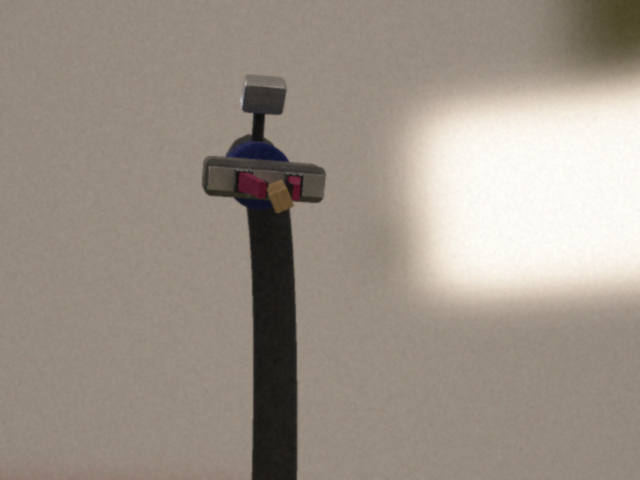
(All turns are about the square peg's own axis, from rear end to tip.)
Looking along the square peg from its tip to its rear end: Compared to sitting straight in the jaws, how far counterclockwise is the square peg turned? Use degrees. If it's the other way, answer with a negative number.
27
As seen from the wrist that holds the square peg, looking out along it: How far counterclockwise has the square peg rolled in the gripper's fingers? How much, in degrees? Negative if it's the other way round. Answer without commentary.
-27
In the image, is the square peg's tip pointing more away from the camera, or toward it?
Toward
